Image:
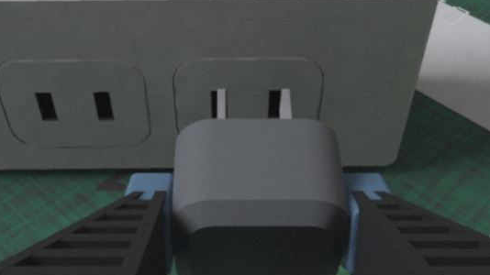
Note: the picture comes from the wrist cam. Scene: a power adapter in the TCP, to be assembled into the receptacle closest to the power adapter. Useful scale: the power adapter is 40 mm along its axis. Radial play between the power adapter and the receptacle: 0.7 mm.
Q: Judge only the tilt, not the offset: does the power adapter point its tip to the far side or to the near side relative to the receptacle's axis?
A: Near side
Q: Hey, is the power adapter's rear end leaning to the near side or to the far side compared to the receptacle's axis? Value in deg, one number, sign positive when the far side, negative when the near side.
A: 2
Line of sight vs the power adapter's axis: 43 deg
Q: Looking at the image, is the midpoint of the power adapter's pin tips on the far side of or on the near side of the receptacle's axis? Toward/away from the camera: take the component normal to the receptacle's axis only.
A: Near side
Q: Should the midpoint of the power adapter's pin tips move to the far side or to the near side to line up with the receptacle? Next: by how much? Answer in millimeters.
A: Far side, 9.6 mm
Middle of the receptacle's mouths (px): (247, 105)
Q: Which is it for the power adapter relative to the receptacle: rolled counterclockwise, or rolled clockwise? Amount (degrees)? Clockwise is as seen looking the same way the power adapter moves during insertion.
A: Clockwise, 1 deg
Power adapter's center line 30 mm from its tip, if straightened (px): (258, 213)
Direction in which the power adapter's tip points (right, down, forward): [0.00, -0.80, 0.60]
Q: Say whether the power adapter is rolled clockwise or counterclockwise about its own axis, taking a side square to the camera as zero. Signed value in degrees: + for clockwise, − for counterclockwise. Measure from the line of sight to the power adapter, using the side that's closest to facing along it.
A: 3
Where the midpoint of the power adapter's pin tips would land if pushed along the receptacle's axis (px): (251, 70)
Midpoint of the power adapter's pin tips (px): (252, 99)
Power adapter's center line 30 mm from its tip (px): (257, 217)
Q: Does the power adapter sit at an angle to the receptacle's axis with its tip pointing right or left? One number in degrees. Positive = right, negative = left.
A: 0
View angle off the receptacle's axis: 42 deg
